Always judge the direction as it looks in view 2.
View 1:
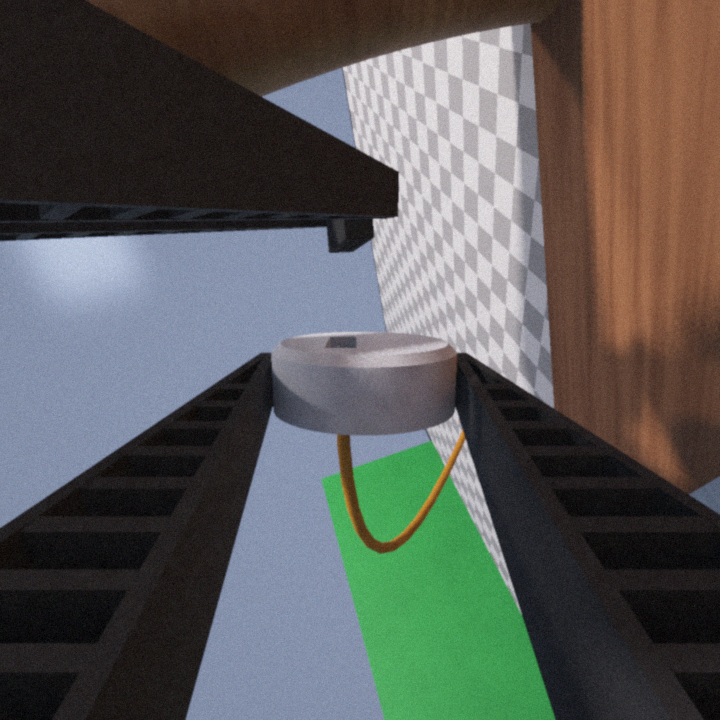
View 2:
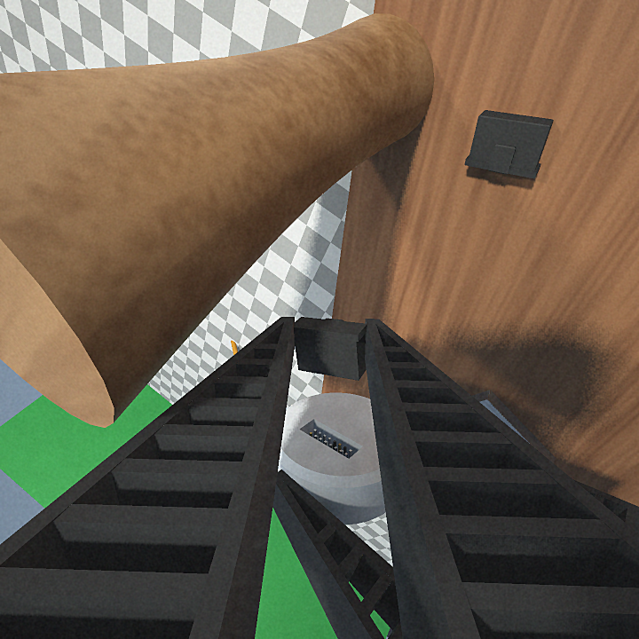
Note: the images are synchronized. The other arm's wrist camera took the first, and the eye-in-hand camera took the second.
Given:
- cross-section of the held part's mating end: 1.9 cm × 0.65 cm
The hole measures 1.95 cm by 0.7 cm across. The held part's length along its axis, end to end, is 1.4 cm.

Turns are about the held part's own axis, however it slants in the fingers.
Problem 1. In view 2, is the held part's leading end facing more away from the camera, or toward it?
Away
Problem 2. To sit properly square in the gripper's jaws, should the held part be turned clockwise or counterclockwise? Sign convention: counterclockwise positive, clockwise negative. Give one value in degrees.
24.9
